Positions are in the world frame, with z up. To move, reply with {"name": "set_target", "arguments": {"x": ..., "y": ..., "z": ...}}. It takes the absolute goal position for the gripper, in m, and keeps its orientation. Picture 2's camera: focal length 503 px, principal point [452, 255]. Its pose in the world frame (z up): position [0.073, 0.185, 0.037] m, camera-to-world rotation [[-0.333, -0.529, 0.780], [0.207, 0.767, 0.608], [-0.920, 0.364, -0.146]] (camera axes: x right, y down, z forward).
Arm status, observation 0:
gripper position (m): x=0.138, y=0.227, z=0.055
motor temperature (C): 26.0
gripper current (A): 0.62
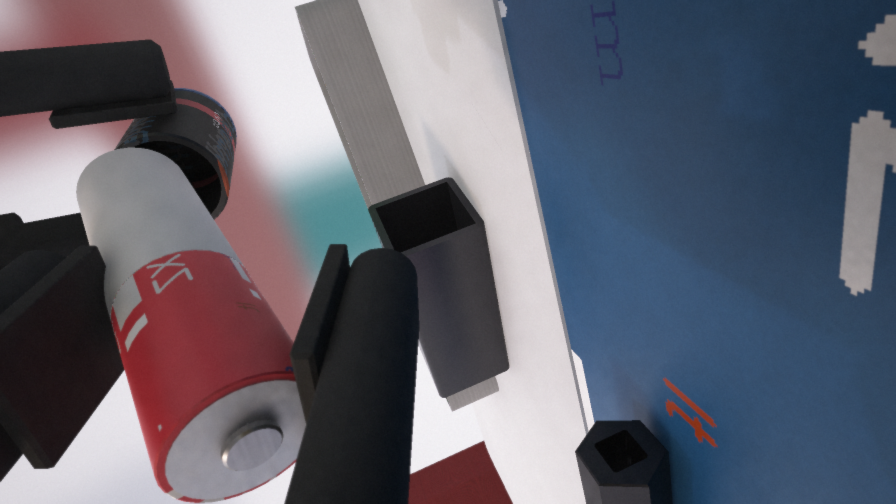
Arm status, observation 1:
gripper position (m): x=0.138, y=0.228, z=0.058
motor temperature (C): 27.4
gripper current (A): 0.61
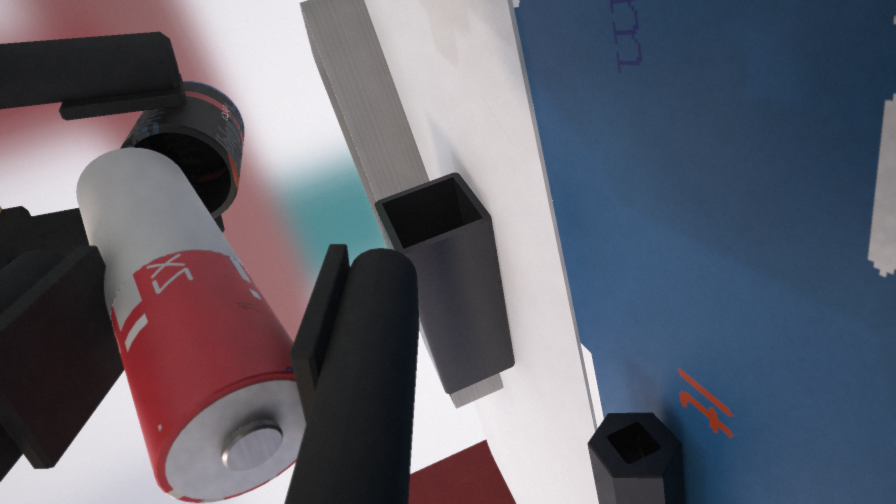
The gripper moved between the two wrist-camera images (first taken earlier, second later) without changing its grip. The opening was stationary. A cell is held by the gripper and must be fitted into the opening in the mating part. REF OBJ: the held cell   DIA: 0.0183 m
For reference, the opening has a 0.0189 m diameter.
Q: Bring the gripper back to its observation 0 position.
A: {"name": "set_target", "arguments": {"x": 0.138, "y": 0.227, "z": 0.055}}

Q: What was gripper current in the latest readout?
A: 0.61 A

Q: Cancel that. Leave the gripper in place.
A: {"name": "set_target", "arguments": {"x": 0.138, "y": 0.228, "z": 0.058}}
